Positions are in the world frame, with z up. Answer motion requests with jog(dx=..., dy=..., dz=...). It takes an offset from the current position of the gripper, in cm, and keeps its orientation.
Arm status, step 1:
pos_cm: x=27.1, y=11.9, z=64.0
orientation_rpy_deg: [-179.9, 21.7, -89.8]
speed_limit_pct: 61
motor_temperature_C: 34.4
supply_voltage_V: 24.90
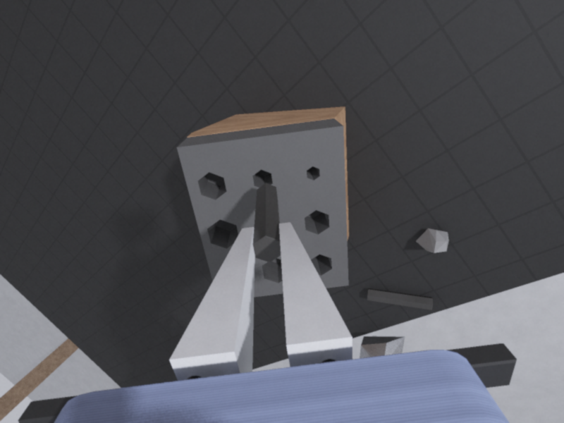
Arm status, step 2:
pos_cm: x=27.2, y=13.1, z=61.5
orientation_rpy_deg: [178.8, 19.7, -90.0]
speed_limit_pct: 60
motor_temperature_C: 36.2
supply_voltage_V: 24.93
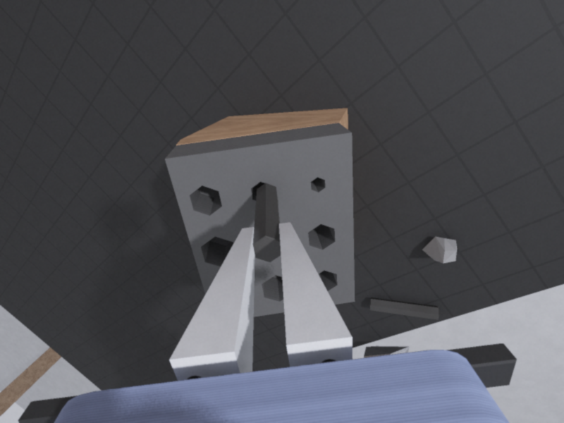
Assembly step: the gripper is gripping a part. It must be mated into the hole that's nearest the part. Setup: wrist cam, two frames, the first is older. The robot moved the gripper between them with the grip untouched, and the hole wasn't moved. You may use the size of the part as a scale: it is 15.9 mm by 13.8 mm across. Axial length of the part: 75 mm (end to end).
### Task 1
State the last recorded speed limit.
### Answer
60%
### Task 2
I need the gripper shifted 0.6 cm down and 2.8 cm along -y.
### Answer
jog(dx=0.0, dy=-2.8, dz=-0.6)
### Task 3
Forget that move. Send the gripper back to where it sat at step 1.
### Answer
jog(dx=-0.1, dy=-1.2, dz=2.5)
